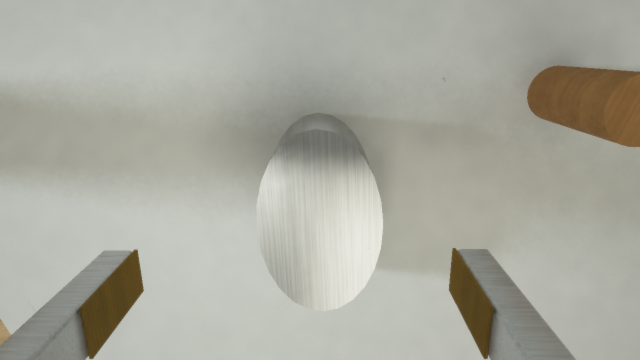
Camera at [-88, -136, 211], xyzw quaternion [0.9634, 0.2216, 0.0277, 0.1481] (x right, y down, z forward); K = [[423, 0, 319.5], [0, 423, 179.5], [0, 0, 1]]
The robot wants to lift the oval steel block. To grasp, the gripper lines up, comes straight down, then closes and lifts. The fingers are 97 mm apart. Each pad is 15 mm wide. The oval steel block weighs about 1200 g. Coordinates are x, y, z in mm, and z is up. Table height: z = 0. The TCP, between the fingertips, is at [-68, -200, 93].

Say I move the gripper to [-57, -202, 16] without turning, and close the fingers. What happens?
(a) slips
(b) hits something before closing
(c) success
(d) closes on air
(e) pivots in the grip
c

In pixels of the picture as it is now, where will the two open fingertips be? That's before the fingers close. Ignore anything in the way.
[225, 203] and [422, 202]

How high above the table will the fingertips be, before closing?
16 mm
